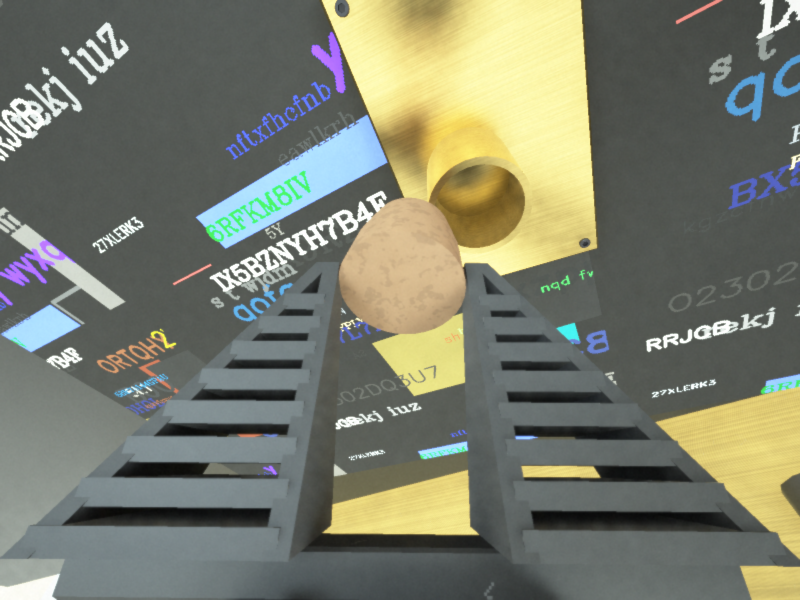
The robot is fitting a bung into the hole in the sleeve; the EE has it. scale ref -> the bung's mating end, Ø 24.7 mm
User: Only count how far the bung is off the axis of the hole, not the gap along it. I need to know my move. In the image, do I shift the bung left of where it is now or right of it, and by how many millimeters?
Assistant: Right of it, 19.3 mm
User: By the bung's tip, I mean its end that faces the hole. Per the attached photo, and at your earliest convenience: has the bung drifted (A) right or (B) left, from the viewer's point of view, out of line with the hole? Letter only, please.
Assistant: B
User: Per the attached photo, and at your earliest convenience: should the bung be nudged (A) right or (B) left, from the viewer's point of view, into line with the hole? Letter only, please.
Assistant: A
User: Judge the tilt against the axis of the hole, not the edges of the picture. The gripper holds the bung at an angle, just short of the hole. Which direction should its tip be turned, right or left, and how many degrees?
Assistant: Left, 3 degrees
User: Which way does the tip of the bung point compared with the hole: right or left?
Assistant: Right
